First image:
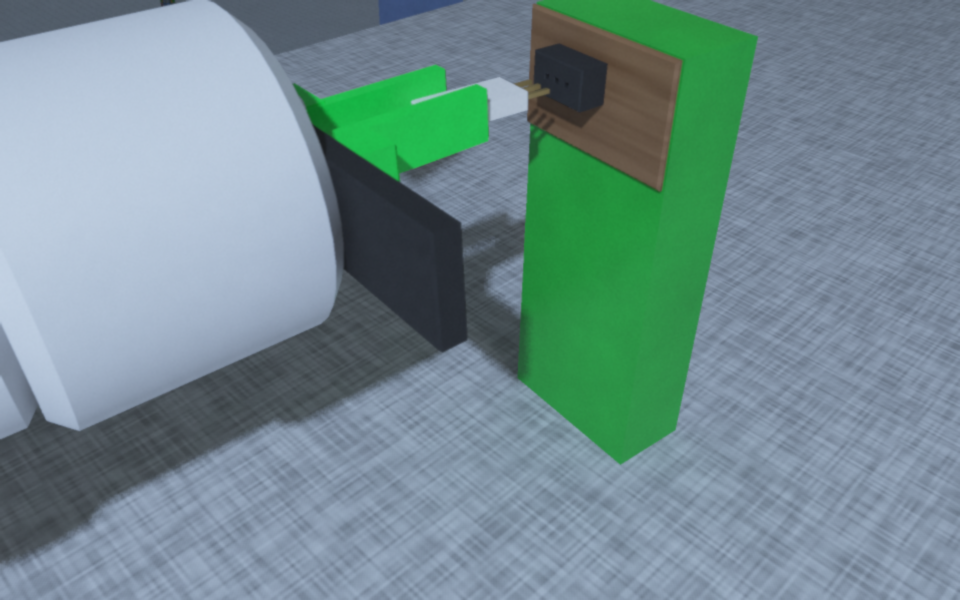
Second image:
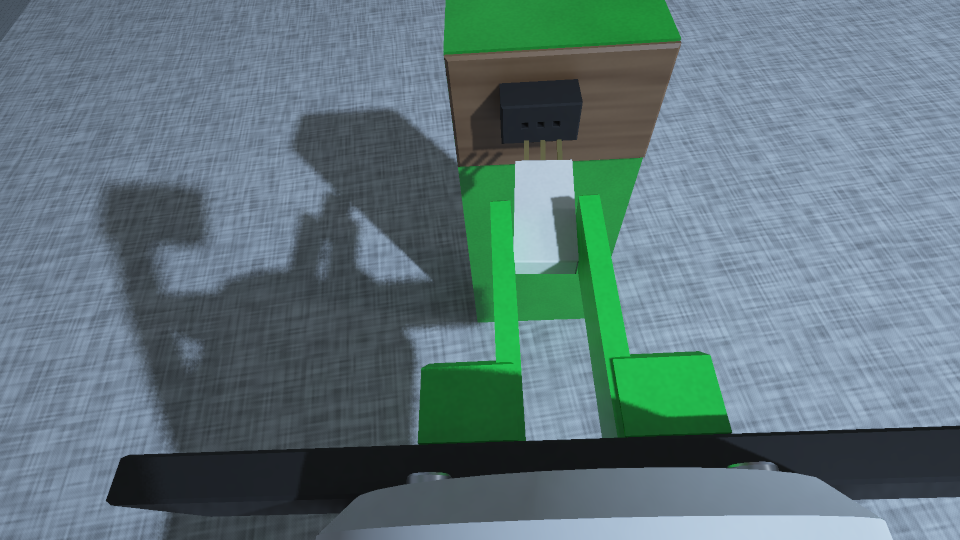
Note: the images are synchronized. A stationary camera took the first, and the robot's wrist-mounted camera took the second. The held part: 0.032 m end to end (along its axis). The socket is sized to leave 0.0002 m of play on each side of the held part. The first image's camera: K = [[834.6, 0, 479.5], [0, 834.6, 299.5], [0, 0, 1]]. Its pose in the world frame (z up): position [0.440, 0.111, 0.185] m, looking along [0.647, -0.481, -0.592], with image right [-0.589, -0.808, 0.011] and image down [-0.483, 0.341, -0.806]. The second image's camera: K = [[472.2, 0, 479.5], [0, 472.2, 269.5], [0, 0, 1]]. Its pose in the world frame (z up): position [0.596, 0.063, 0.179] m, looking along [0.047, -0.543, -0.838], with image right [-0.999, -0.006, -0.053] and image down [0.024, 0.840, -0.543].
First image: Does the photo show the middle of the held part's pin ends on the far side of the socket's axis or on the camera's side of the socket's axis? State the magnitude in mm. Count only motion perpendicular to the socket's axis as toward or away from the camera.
0 mm
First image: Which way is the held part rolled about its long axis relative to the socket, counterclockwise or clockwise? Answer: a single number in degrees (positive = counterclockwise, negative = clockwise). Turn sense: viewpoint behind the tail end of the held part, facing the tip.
2
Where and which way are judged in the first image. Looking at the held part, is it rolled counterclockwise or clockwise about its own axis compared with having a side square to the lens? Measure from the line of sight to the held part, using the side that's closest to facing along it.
Clockwise
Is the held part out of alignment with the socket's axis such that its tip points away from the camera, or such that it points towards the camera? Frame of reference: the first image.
Towards
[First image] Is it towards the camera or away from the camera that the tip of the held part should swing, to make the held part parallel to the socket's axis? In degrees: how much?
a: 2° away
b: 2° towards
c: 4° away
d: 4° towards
c
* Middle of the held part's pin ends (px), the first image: (539, 86)
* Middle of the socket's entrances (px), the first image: (556, 81)
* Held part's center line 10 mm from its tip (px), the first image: (505, 95)
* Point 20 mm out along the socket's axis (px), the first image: (491, 100)
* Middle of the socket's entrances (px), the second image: (540, 125)
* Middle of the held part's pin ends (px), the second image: (542, 141)
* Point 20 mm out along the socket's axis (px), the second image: (549, 192)
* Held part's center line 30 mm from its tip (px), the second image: (545, 258)
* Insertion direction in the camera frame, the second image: [-0.02, -0.84, 0.54]
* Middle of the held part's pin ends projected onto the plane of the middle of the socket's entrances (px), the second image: (540, 125)
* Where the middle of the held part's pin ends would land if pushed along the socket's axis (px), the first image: (556, 81)
